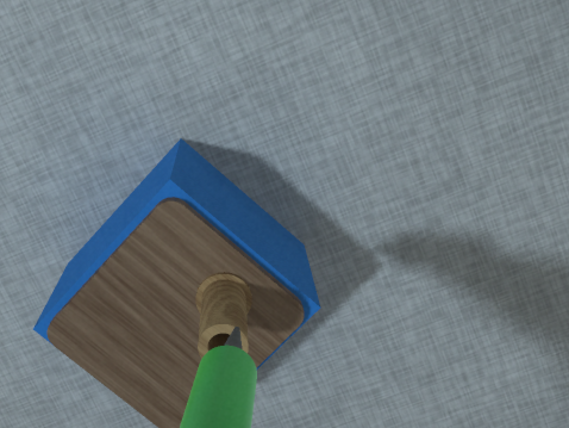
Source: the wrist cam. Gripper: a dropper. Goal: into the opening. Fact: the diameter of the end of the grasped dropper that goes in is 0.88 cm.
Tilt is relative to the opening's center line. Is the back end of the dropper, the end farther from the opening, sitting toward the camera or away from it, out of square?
Toward the camera

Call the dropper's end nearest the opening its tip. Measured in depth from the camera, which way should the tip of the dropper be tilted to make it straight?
Toward the camera

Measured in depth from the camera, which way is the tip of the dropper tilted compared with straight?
Away from the camera

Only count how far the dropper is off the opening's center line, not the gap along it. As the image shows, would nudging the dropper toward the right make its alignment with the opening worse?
Yes

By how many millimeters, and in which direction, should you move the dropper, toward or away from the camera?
7.4 mm away from the camera

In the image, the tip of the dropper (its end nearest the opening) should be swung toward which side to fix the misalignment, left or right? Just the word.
left

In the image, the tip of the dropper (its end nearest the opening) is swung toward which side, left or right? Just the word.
right
